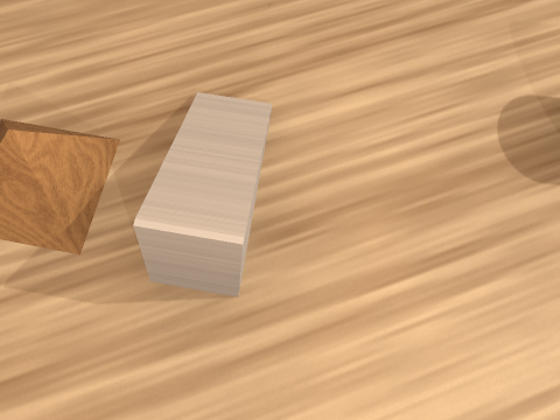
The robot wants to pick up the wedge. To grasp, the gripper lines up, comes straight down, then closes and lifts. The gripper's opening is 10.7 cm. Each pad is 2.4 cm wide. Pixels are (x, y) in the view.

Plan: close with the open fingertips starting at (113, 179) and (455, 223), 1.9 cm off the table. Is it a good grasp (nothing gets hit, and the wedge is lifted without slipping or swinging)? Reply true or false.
true
